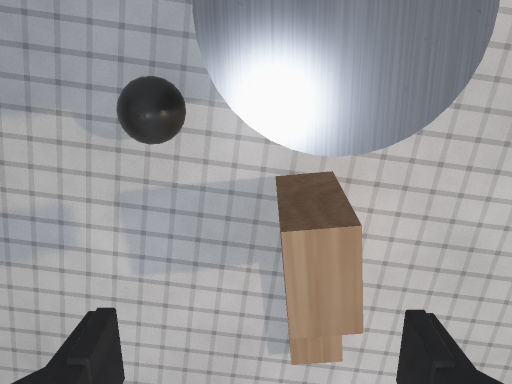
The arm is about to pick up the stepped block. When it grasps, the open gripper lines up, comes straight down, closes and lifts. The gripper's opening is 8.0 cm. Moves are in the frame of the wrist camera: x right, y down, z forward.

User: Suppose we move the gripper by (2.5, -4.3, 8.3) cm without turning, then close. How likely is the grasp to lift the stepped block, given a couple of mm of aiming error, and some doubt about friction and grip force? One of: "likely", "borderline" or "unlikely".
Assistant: likely

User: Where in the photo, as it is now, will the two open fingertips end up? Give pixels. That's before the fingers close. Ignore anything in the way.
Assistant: (227, 193) and (395, 194)

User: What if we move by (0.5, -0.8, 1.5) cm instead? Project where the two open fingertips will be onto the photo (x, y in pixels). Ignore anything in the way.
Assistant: (150, 302) and (399, 303)

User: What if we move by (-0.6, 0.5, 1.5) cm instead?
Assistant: (115, 343) and (364, 345)

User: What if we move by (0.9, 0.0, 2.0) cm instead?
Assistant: (165, 322) and (405, 324)

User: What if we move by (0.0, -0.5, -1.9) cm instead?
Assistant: (96, 352) and (426, 354)

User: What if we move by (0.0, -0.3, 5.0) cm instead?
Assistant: (159, 291) and (358, 293)

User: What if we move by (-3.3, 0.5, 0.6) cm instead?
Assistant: (16, 355) and (281, 357)
